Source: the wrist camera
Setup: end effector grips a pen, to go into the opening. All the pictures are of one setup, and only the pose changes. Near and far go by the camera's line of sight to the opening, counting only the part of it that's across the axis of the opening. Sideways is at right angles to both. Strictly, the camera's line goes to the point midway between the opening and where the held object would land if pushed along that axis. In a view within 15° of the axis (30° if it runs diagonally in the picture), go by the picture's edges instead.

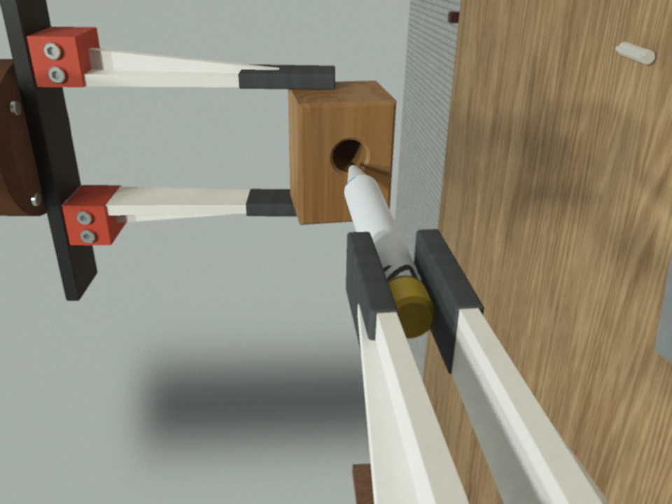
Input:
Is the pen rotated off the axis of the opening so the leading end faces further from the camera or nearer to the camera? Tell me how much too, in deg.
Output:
Further, 2°
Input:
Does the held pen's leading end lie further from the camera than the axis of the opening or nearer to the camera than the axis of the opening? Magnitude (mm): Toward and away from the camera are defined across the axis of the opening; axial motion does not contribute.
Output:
Further, 1 mm
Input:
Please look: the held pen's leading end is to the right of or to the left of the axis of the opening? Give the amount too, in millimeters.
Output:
Left, 1 mm
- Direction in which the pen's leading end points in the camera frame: [-0.11, -0.46, 0.88]
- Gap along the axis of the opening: 1 mm

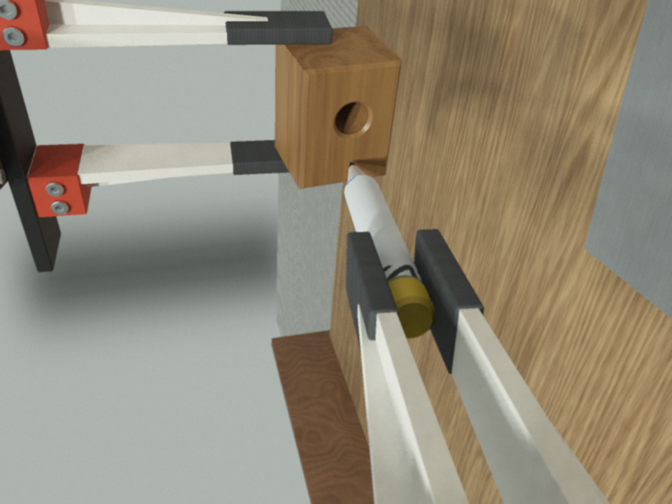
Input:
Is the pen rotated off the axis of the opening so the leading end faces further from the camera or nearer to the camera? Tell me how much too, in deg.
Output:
Further, 20°
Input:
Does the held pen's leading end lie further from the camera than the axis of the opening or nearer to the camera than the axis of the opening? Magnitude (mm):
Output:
Further, 12 mm
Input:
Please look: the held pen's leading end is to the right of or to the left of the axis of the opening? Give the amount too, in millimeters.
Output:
Left, 9 mm
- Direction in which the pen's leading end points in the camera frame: [-0.11, -0.46, 0.88]
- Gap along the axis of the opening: 2 mm

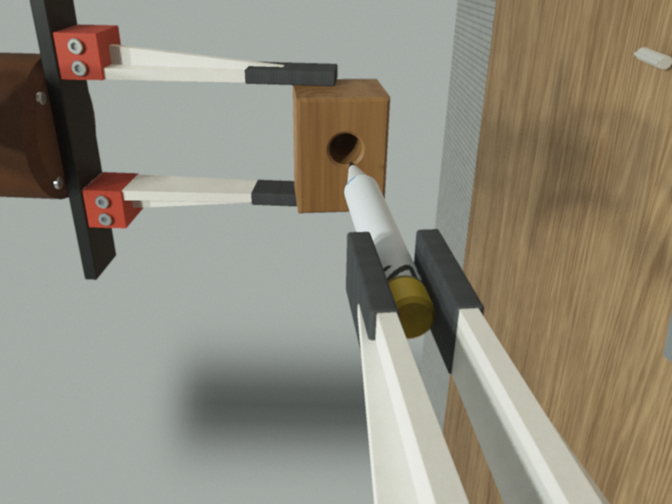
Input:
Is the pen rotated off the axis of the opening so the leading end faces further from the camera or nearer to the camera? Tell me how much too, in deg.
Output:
0°
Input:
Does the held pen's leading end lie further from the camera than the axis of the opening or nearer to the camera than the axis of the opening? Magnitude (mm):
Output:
0 mm
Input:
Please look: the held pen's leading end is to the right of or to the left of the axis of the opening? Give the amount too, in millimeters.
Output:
0 mm
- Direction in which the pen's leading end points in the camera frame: [-0.11, -0.46, 0.88]
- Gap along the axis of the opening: 15 mm

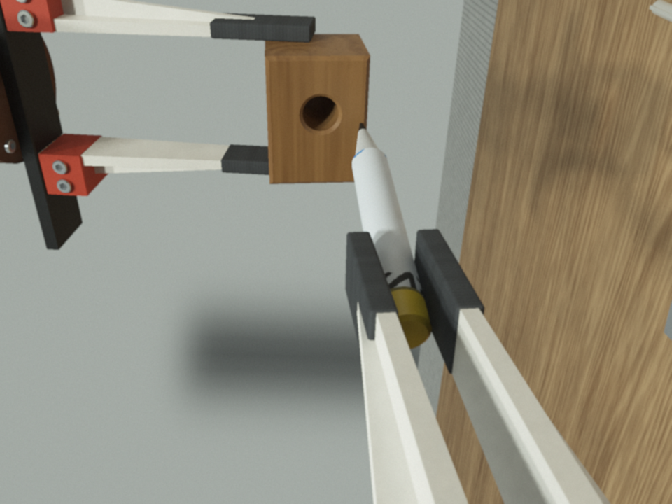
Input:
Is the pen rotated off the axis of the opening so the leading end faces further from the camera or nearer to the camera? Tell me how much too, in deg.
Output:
Nearer, 6°
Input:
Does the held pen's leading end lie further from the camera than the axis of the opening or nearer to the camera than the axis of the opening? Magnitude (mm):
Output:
Further, 7 mm
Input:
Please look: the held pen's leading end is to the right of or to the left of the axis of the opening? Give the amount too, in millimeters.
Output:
Right, 12 mm
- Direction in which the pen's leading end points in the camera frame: [-0.07, -0.62, 0.78]
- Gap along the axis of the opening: 0 mm

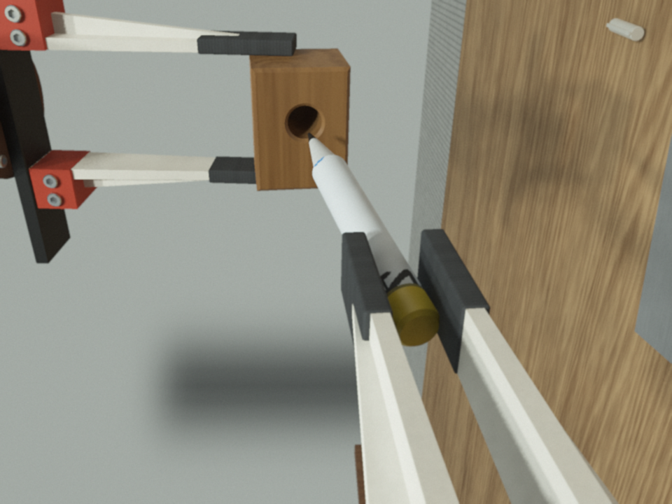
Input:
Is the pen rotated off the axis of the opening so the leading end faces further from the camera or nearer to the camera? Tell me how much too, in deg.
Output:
Nearer, 9°
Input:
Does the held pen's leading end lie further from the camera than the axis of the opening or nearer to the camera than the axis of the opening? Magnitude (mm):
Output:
0 mm
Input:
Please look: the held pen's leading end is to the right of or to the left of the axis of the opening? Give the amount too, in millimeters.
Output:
0 mm
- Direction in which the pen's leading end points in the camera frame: [-0.28, -0.58, 0.77]
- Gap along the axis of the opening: 11 mm

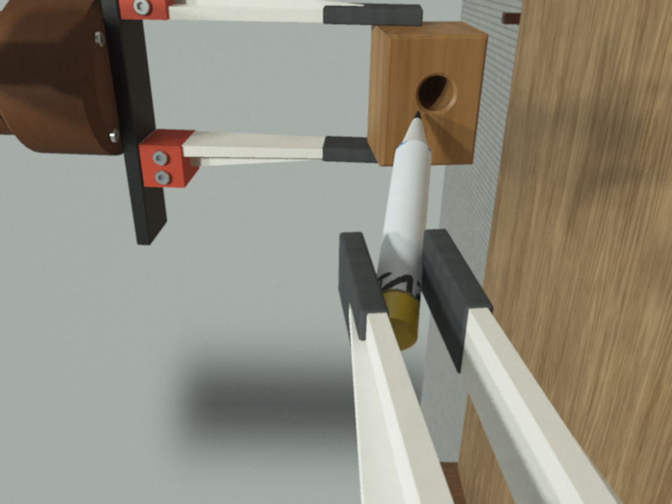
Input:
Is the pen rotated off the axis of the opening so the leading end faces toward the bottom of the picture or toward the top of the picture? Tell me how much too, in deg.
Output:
Up, 14°
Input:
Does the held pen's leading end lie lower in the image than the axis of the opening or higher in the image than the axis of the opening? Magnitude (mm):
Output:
Lower, 5 mm
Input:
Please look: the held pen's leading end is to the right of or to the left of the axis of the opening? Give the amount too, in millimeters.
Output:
Left, 7 mm
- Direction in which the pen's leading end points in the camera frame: [0.15, -0.66, 0.73]
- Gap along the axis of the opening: 4 mm
